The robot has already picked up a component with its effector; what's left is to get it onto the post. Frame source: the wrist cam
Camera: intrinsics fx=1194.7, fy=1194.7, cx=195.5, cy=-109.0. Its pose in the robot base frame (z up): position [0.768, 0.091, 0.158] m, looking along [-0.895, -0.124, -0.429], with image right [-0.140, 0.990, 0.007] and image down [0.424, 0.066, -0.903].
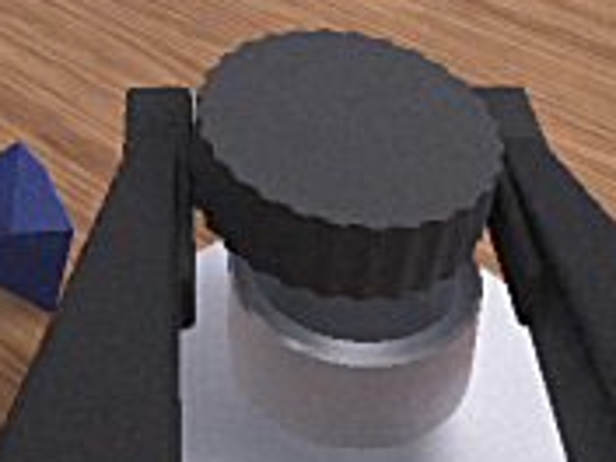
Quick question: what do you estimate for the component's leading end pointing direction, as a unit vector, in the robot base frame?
[-0.04, -0.10, -0.99]

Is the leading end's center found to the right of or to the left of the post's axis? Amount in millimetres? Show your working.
Leading end at (335, 185), post at (354, 262)
Gap along the axis ≈ 10.1 mm
Pushed straight on, it lands at (330, 247)
Its miss has a component of 24.7 px left
Scale that way ≈ 7.74 px/mm
Offset = 24.7 / 7.74 = 3.2 mm
So: 3.2 mm left

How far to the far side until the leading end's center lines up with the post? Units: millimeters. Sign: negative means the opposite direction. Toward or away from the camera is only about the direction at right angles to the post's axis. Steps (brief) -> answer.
Leading end at (335, 185), post at (354, 262)
Gap along the axis ≈ 10.1 mm
Pushed straight on, it lands at (330, 247)
Its miss has a component of 12.8 px to the far side
Scale that way ≈ 5.32 px/mm
Offset = 12.8 / 5.32 = 2.4 mm
So: -2.4

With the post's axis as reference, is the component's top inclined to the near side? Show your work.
Leading end at (335, 185)
10 mm back along its center line: (347, 124)
If it were straight, that would be at (339, 121)
The difference has a component of 1.7 px to the near side
At about 4.8 px/mm, that's 1.7 / 4.8 = 0.4 mm
Its top leans asin(0.4 / 10) = 2° that way, so its leading end points to the far side
So: Yes

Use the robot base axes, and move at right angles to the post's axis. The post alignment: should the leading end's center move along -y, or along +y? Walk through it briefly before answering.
Move right ≈ 3.2 mm, along [0.02, 1.00, 0.00]
Move to the far side ≈ -2.4 mm, along [-1.00, 0.02, 0.00]
y: 3.2 × 1.0 + -2.4 × 0.02 = 3.2 mm
So: +y

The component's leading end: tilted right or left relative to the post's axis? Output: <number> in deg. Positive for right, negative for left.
-6

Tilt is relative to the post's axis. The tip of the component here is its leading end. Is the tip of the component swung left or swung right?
It's swung left.

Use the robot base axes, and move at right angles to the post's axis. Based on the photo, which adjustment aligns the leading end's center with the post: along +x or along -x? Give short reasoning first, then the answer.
Move right ≈ 3.2 mm, along [0.02, 1.00, 0.00]
Move to the far side ≈ -2.4 mm, along [-1.00, 0.02, 0.00]
x: 3.2 × 0.02 + -2.4 × -1.0 = 2.5 mm
So: +x

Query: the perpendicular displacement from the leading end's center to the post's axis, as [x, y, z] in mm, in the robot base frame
[2.5, 3.1, 0.0]
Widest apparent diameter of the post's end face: 246 px
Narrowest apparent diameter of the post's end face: 170 px
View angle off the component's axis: 49°
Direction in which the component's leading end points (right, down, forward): [-0.10, 0.88, 0.47]
